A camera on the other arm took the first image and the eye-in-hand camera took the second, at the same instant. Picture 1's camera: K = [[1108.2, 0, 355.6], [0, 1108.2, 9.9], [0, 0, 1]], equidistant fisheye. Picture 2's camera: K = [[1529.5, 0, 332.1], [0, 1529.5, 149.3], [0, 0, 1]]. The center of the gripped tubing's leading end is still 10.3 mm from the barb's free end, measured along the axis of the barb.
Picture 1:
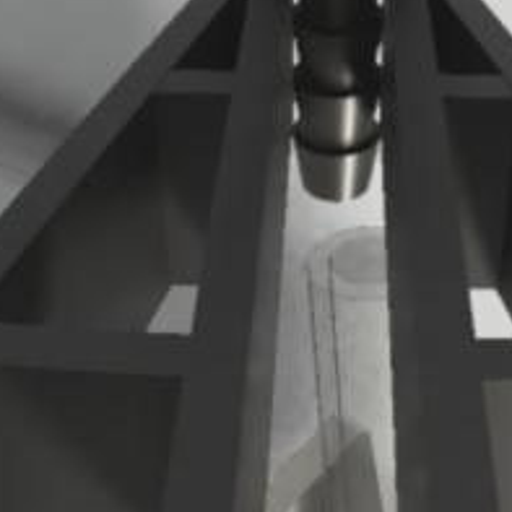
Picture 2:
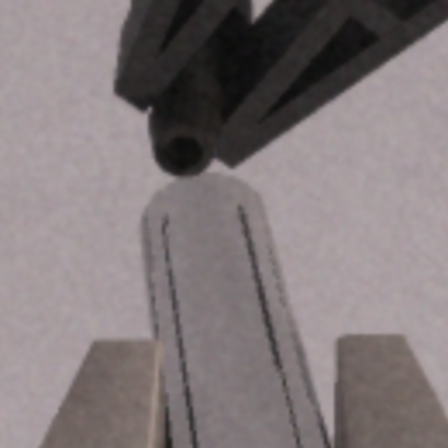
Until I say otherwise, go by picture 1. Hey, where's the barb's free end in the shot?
(336, 181)
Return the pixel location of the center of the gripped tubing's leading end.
(371, 259)
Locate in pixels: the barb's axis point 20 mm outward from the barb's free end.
(334, 334)
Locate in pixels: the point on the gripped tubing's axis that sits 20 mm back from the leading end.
(378, 408)
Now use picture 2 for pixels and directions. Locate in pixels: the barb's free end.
(183, 152)
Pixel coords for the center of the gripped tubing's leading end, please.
(204, 228)
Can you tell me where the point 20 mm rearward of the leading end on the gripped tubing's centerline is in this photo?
(226, 342)
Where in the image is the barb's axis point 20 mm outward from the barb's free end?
(177, 261)
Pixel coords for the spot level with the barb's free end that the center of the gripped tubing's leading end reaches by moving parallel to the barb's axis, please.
(206, 174)
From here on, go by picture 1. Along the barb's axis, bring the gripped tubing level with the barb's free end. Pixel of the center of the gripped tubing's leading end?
(374, 176)
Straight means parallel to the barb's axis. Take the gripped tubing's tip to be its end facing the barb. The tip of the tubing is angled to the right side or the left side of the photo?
It is angled to the left side.
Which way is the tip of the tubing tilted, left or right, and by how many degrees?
Left, 4 degrees
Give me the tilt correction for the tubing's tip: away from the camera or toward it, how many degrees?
Toward the camera, 6°
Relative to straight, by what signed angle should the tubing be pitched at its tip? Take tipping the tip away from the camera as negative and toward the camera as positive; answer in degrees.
+6°
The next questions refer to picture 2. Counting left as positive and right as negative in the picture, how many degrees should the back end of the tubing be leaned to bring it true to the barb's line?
6°
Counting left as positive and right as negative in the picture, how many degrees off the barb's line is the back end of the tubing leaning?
-6°
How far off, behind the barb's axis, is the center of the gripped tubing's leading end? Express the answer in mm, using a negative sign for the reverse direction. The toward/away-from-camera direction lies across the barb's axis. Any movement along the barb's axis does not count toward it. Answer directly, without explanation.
+3
